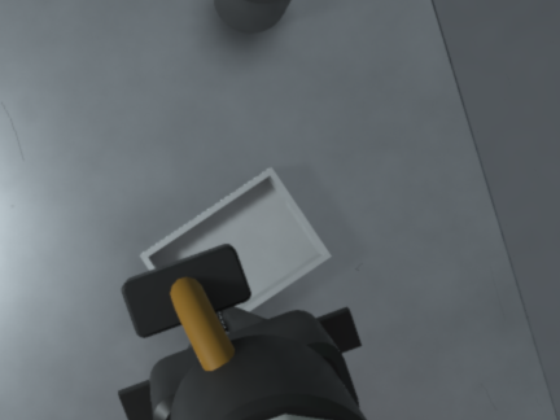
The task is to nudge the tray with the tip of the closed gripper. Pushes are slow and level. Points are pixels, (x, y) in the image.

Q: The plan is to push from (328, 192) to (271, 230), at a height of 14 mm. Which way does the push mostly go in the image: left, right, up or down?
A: left

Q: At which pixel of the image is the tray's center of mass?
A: (234, 254)

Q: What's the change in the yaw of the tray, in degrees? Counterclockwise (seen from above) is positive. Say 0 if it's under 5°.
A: 0
